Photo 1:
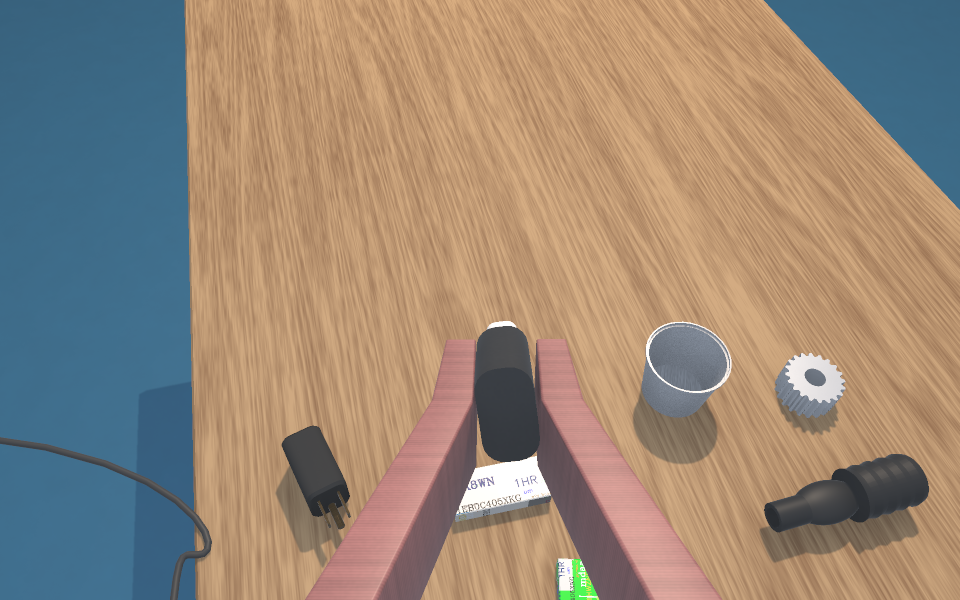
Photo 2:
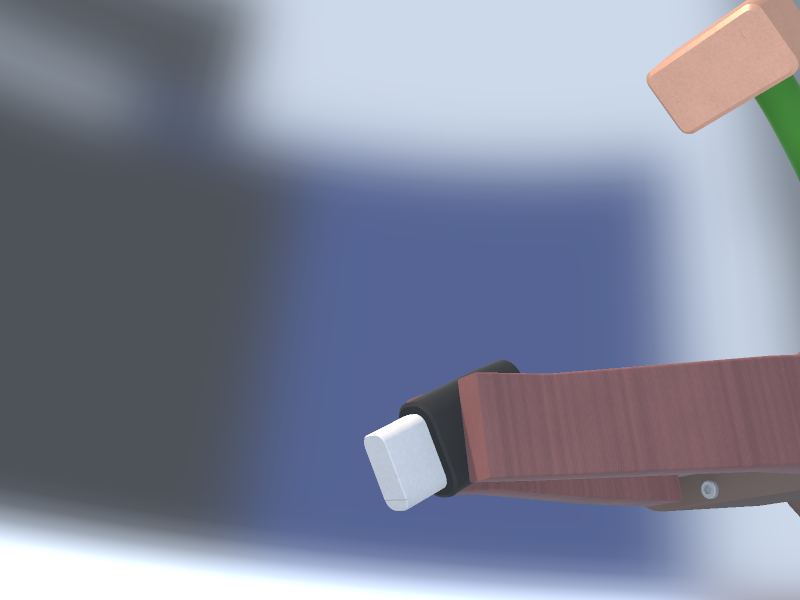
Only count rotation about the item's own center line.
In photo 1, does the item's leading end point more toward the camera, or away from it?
Away
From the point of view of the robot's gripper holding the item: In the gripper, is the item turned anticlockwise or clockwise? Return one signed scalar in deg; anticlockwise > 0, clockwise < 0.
7
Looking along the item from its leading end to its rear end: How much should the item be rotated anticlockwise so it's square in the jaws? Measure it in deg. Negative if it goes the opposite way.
7
